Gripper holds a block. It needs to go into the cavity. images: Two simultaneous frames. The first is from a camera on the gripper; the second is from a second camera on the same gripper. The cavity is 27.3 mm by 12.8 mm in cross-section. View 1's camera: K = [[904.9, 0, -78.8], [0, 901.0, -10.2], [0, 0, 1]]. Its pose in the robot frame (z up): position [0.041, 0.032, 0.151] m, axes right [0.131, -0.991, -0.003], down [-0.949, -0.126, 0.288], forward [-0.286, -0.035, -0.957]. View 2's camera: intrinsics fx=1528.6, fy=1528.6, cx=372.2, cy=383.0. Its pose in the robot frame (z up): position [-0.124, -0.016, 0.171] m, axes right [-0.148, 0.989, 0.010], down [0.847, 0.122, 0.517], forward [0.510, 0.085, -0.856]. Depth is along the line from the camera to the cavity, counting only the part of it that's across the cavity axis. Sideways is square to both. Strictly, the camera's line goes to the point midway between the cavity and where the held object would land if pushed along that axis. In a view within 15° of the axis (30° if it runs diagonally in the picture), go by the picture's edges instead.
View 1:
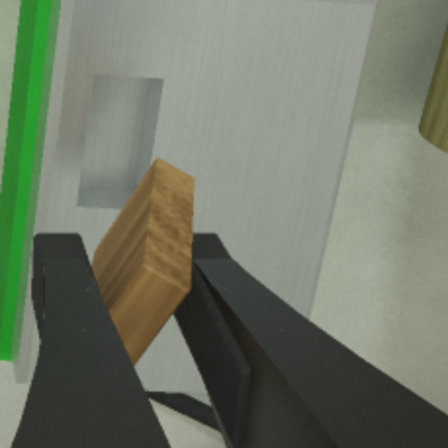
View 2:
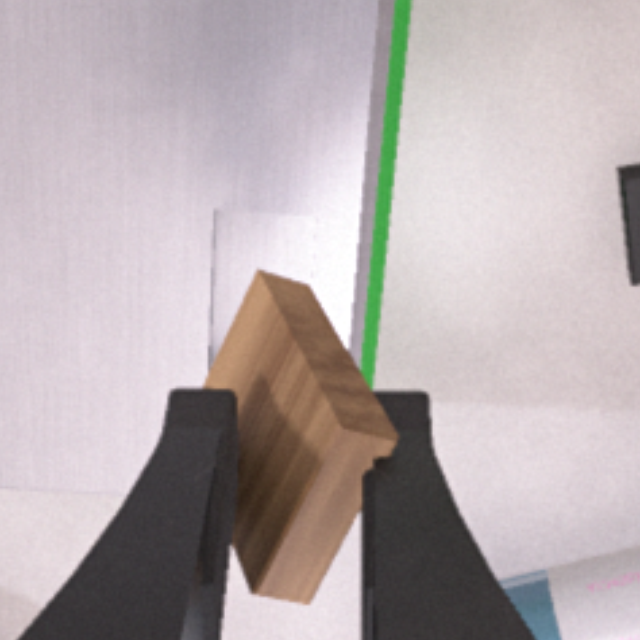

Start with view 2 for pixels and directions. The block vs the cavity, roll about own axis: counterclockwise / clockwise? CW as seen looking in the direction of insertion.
Clockwise

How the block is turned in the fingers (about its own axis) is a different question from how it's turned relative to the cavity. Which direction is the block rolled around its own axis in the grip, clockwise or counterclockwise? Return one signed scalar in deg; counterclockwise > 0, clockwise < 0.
-26

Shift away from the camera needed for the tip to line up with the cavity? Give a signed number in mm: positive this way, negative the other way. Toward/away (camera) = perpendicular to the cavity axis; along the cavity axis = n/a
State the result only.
4.0

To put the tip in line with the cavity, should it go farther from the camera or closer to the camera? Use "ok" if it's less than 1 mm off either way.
Farther

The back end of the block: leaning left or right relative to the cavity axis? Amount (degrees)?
17° right

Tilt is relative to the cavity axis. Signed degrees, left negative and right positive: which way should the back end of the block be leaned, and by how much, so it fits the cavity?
-17°
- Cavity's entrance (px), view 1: (119, 144)
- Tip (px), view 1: (143, 214)
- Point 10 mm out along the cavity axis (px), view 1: (131, 169)
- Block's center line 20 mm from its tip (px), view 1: (134, 279)
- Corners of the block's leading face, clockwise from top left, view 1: (157, 155), (194, 177), (130, 270), (94, 249)
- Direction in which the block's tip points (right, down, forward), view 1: [0.29, -0.26, 0.92]
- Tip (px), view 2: (246, 352)
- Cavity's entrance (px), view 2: (260, 310)
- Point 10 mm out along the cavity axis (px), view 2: (255, 348)
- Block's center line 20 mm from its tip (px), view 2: (290, 446)
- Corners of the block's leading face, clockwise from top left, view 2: (256, 266), (309, 282), (236, 433), (184, 420)
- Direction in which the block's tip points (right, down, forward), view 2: [-0.30, -0.51, 0.80]
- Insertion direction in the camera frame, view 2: [-0.01, -0.52, 0.86]
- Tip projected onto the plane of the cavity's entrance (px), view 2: (254, 281)
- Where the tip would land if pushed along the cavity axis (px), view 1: (121, 163)
